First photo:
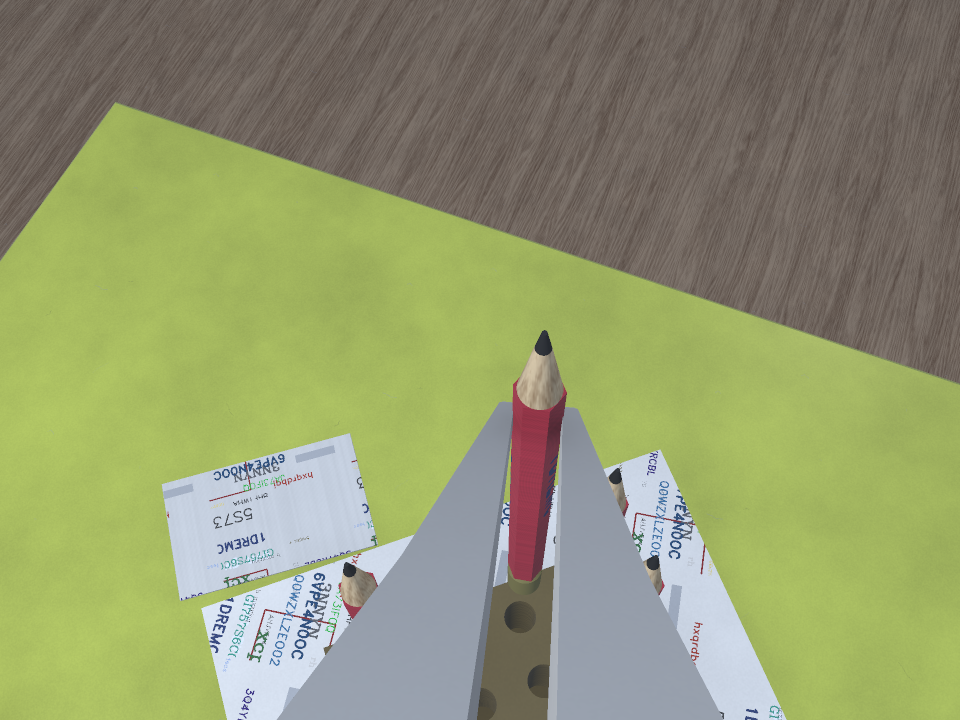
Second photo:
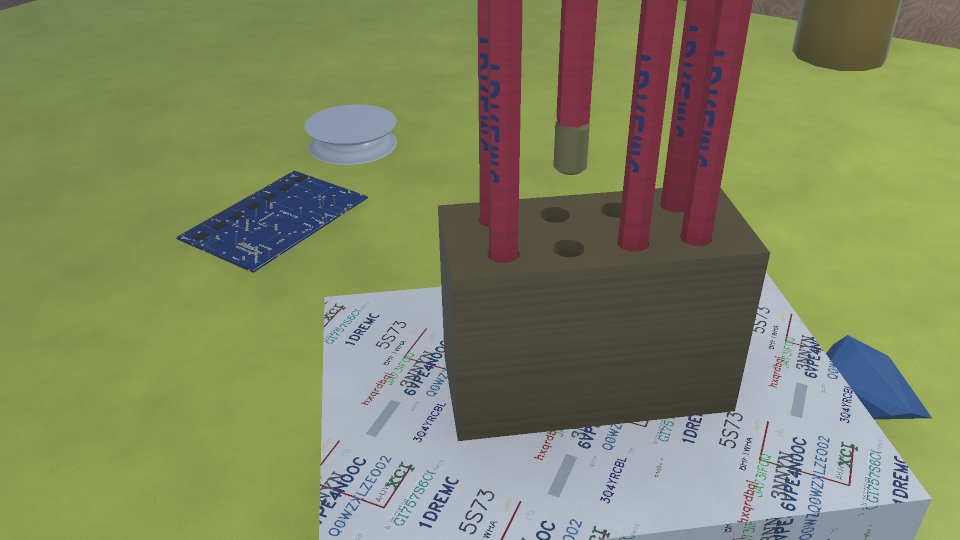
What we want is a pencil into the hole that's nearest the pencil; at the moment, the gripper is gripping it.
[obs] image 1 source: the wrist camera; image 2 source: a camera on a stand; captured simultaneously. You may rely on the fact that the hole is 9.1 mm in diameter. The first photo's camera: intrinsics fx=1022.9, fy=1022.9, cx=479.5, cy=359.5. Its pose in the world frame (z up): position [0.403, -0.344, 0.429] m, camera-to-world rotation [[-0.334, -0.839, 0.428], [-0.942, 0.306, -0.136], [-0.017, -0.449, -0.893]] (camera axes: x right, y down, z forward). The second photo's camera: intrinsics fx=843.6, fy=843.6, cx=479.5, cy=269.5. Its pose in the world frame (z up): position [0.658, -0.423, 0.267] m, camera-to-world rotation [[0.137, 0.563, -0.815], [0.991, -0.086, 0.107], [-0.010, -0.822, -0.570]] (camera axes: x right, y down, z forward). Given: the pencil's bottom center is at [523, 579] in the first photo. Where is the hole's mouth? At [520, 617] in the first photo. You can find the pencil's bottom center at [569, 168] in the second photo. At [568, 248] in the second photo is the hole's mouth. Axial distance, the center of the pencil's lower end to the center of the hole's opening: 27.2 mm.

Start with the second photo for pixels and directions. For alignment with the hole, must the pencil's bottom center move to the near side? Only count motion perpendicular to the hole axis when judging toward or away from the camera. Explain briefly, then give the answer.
The second photo: bottom at [569, 168], hole at [568, 248]
The first photo: bottom at [523, 579], hole at [520, 617]
Let g be the gap along the axis, d the offset away from the second photo's camera, and s the offset to the right in the second photo
s ≈ -0.9 mm
In the second photo it looks 20.8 mm out along the axis: 0.84 g + 0.55 d = 20.8
In the first photo it looks 9.6 mm out along the axis: 0.22 g - 0.96 d - 0.18 s = 9.6
Solving: g = 27.1 mm, d = -3.6 mm
Answer: No

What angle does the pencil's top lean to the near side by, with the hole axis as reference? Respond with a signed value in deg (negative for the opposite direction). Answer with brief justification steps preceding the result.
Bottom at [569, 168]
30 mm back along its center line: [576, 58]
If it were straight, that would be at [576, 58]
The difference has a component of 0.0 px to the near side
At about 1.5 px/mm, that's 0.0 / 1.5 = 0.0 mm
Its top leans asin(0.0 / 30) = 0° that way
Answer: 0
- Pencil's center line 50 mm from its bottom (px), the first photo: [528, 520]
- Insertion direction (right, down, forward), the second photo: [0.01, 0.82, 0.57]
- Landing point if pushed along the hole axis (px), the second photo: [565, 255]
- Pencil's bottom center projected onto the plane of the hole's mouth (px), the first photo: [521, 604]
